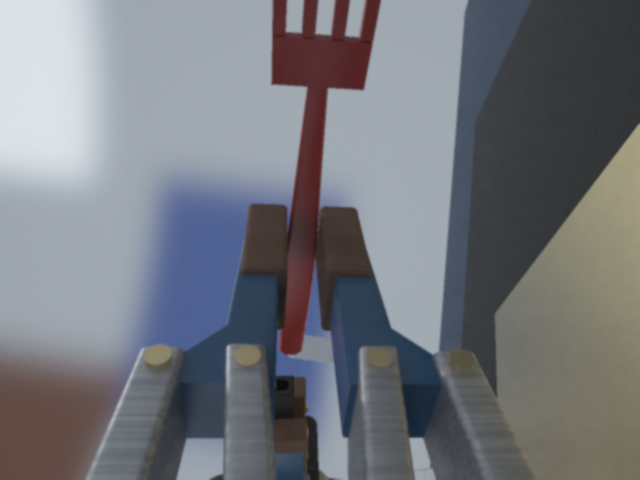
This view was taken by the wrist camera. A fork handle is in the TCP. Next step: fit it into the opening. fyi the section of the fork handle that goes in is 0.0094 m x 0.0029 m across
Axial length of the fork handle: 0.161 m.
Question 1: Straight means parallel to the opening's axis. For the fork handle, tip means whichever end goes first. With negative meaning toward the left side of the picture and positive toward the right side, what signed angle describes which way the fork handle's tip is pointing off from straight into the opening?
-2.9°
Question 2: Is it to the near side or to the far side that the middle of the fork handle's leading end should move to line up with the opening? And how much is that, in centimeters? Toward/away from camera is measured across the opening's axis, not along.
near side, 0.77 cm
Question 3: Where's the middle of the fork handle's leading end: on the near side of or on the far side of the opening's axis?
far side
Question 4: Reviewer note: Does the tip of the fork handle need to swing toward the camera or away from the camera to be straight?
The tip needs to swing 4.9° toward the camera.
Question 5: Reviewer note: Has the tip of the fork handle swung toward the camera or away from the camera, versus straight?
The tip has swung 4.9° away from the camera.
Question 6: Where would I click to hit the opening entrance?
[275, 385]
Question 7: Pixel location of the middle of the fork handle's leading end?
[290, 352]
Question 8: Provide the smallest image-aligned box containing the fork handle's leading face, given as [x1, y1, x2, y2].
[283, 350, 297, 354]
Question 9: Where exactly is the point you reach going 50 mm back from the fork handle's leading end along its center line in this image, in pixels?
[297, 284]
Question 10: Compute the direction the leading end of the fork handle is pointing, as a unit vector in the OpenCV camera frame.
[-0.09, 0.62, 0.78]
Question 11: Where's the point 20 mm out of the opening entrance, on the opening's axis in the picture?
[273, 360]
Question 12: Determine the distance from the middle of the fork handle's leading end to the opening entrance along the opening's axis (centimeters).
1.13 cm
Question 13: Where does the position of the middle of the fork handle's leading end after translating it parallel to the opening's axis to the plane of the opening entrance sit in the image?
[290, 366]
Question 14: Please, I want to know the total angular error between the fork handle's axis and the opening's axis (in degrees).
5.7°
